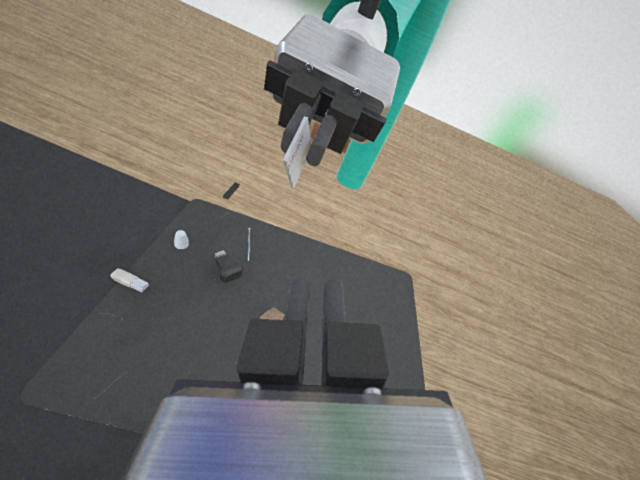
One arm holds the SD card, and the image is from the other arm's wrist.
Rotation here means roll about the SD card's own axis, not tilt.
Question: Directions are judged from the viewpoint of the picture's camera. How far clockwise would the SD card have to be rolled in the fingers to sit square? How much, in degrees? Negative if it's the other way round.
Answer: 19
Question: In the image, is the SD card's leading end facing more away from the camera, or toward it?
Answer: Toward
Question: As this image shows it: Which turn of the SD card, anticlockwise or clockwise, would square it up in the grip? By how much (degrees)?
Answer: Clockwise, 19 degrees
